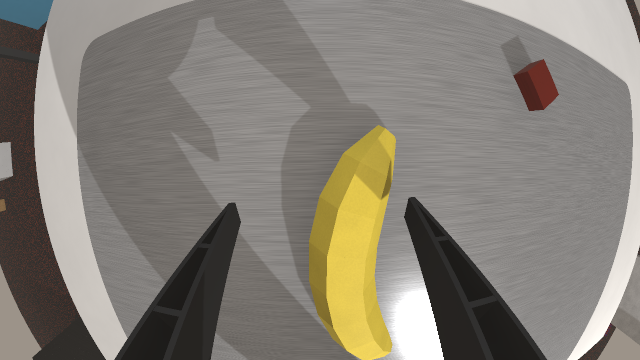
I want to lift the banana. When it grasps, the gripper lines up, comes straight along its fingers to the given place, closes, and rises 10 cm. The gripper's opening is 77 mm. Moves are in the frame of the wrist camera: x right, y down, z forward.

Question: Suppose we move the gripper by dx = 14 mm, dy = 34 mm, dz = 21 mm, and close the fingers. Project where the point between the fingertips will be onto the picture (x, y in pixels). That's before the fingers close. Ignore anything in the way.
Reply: [346, 266]

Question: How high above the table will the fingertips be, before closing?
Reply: 8 mm

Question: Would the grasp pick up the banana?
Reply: Yes
